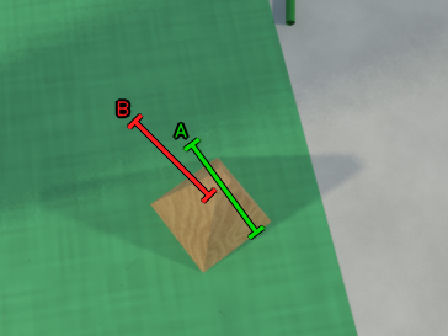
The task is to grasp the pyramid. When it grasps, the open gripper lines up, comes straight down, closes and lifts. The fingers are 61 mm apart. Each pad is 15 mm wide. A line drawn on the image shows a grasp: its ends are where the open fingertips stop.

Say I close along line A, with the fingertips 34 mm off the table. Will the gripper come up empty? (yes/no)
no
